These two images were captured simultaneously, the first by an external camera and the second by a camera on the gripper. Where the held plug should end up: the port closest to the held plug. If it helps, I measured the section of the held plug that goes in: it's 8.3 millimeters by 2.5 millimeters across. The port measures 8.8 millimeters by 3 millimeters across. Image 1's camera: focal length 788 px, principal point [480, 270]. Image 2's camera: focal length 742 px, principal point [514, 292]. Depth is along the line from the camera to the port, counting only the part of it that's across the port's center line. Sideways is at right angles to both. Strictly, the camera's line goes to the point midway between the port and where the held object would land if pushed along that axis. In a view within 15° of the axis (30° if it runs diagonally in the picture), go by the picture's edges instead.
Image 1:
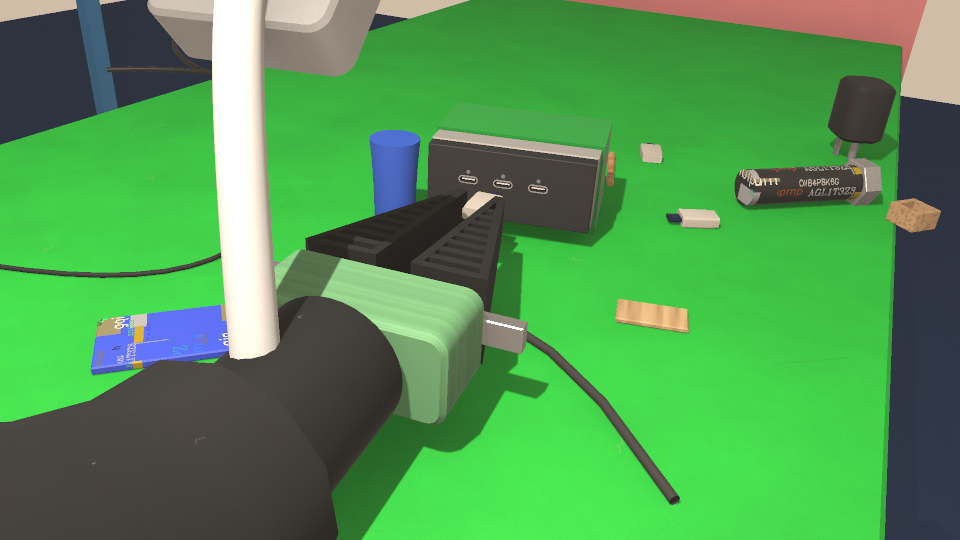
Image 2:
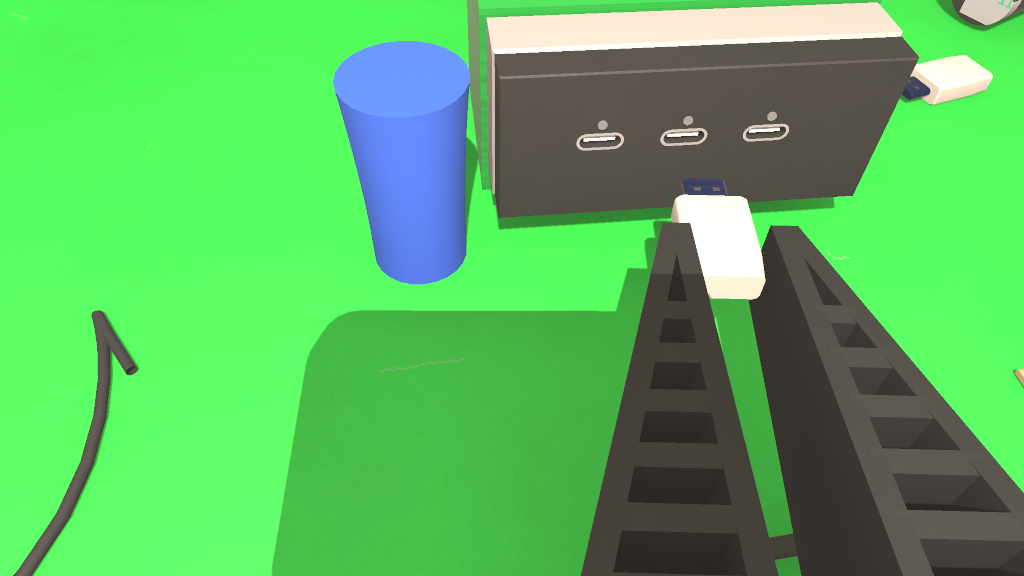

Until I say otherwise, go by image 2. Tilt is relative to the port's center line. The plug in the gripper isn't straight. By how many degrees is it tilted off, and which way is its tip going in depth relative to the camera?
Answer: 3.5°, tip away from the camera
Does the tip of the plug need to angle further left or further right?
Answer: Further left
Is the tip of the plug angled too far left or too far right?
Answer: Too far right
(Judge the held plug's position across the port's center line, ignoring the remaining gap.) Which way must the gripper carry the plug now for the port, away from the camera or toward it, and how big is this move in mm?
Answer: Away from the camera, 1 mm.
